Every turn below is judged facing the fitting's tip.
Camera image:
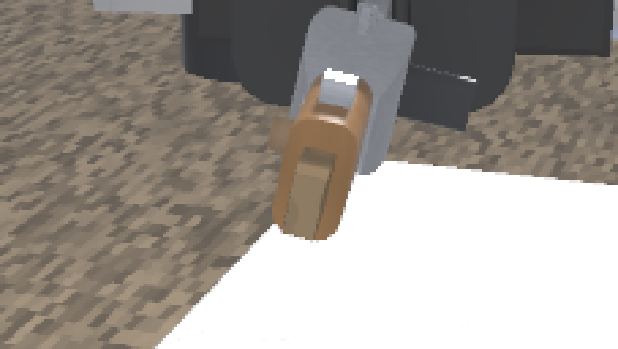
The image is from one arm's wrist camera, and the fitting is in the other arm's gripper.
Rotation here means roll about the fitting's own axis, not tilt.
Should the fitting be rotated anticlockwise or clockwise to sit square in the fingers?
anticlockwise

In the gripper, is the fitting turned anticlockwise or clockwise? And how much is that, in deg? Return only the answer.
clockwise, 11.2 degrees
